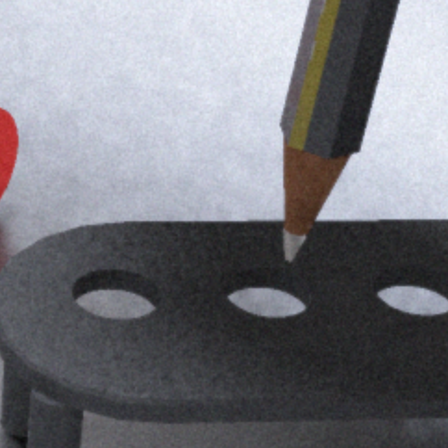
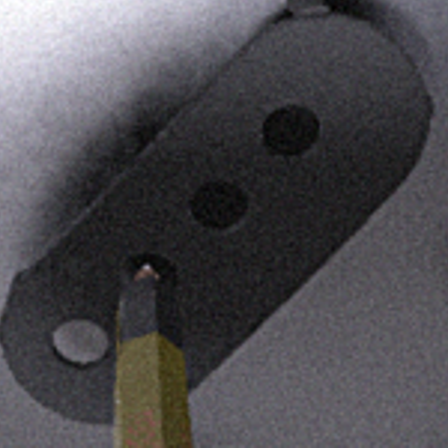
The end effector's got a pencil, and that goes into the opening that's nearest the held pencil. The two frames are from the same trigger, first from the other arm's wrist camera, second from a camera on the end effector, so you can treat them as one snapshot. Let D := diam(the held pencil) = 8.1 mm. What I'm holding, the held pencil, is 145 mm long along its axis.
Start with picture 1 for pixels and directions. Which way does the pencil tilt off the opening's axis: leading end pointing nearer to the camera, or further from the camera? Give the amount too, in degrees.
Nearer, 4°
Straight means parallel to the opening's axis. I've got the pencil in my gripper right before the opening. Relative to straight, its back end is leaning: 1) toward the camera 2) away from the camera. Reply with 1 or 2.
2
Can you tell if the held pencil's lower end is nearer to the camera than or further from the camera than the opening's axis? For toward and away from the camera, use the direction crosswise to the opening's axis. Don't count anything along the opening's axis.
Further
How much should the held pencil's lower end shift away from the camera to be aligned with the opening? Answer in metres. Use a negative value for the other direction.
-0.0025
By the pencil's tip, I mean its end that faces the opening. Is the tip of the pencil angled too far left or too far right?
Too far left
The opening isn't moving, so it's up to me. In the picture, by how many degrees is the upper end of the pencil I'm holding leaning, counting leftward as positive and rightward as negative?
-5°
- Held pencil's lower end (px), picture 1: (288, 258)
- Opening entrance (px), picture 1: (268, 291)
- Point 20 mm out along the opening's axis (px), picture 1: (294, 111)
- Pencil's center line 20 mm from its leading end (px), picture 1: (335, 74)
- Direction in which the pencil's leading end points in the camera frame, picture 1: [-0.17, 0.82, 0.54]
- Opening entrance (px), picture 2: (148, 279)
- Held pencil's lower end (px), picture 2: (146, 269)
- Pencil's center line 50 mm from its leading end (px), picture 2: (151, 424)
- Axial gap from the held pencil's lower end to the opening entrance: 0.0025 m
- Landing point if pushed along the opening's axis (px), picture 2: (147, 261)
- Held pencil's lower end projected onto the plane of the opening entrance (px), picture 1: (285, 280)
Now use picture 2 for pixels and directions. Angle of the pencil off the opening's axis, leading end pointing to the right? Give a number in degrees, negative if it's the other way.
-2
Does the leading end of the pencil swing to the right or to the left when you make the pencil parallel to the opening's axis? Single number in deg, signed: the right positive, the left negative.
2
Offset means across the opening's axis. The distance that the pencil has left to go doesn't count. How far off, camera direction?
2.9 mm too close to the camera.
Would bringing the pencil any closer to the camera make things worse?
Yes
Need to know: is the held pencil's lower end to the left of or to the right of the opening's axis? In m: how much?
Left, 0.0003 m
